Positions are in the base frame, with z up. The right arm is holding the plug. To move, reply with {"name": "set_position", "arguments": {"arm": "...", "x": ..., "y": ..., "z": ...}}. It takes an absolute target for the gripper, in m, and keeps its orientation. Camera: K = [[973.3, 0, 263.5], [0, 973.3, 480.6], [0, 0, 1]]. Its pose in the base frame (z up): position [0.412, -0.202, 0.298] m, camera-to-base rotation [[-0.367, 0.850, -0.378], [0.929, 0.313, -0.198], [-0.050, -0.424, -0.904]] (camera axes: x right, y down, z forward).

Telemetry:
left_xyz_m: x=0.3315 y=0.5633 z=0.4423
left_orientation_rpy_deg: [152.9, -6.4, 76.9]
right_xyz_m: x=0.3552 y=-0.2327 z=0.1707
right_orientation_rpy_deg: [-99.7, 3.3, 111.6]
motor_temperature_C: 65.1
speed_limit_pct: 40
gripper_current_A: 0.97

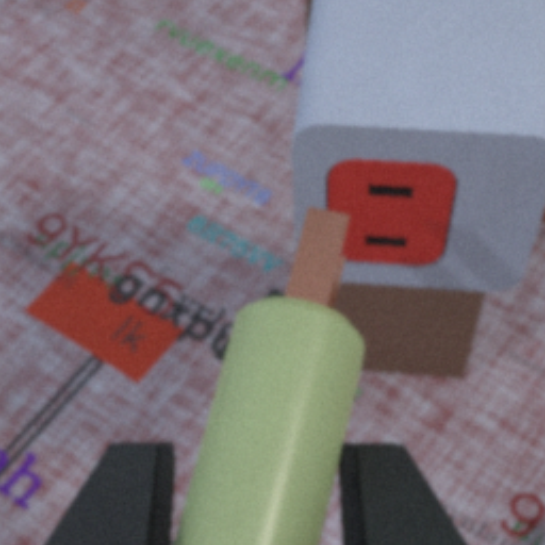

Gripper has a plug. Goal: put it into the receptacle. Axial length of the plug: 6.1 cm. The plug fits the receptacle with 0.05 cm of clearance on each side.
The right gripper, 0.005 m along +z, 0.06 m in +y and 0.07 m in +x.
{"name": "set_position", "arguments": {"arm": "right", "x": 0.4252, "y": -0.1727, "z": 0.1757}}
